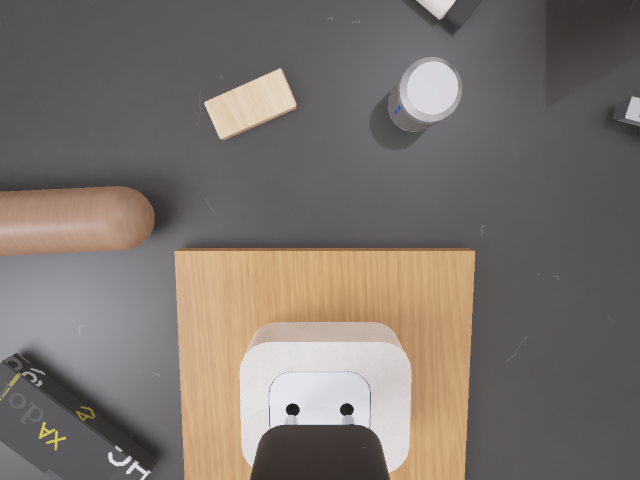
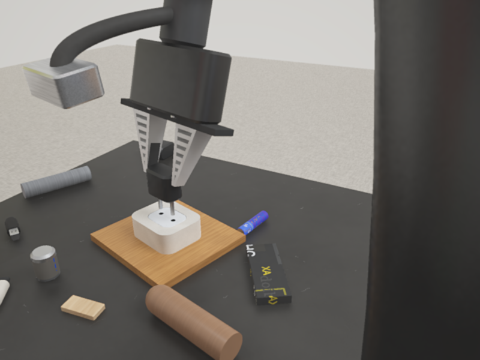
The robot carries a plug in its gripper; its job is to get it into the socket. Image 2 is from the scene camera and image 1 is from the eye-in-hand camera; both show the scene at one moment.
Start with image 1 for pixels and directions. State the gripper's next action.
It's lined up and straight, so guide it straight in.

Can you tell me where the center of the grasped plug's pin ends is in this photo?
[319, 420]

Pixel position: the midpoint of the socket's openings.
[319, 409]

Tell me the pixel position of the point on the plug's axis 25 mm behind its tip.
[319, 471]

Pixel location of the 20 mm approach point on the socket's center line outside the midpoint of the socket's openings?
[319, 445]

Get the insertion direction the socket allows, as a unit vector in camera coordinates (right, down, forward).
[0.00, -0.12, 0.99]

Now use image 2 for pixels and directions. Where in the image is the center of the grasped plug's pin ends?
[166, 211]

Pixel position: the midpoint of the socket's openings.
[167, 216]

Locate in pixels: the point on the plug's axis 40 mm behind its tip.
[163, 174]

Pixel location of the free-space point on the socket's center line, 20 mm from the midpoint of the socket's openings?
[165, 199]

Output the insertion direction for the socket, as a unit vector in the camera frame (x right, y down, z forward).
[0.01, 0.90, 0.44]

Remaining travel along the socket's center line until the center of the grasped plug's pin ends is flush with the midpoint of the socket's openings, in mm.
6.1 mm

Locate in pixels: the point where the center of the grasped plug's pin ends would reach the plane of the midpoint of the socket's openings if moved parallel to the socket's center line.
[167, 216]

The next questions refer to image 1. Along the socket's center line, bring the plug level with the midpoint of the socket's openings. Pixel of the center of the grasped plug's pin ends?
[319, 410]

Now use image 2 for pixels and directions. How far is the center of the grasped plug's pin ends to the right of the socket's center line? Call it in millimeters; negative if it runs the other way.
0.2
